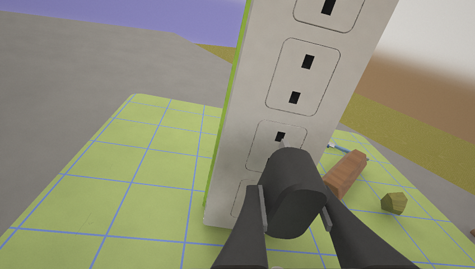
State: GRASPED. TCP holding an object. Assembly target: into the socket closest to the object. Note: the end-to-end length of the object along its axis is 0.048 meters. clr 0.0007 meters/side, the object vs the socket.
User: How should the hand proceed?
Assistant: Tilt the object's back end 5° towards the camera, pivoting on its tip. Roll it 3° counterclockwise, as seen from its back end. Then push it straight in.

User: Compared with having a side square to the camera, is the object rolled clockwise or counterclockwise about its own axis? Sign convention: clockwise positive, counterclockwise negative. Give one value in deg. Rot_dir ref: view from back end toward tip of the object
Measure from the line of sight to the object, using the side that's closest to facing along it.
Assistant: 34

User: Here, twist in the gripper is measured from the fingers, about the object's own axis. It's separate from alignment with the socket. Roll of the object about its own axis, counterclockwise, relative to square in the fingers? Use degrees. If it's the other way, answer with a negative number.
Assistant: -16

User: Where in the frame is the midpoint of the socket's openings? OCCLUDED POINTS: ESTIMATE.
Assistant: x=275, y=150

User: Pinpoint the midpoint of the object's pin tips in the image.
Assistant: x=276, y=155

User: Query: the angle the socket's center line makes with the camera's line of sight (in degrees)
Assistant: 35

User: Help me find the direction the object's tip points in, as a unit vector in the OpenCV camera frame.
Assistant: [-0.06, -0.56, 0.82]

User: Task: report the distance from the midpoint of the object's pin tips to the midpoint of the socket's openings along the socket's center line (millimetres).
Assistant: 6.4

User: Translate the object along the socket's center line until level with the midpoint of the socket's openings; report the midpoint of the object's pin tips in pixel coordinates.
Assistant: x=275, y=150

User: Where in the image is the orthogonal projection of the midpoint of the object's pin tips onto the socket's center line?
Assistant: x=276, y=155
